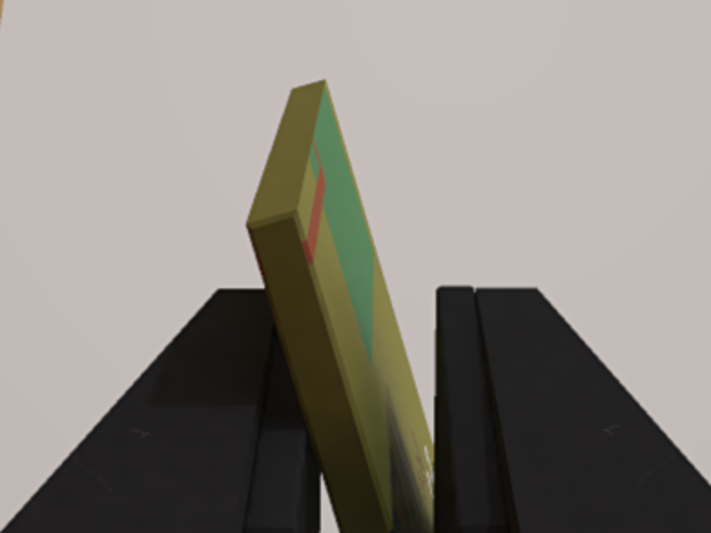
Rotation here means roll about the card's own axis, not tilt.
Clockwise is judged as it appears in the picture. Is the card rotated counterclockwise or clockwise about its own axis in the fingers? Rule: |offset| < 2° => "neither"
Counterclockwise
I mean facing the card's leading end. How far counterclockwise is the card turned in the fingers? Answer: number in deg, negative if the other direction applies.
-16
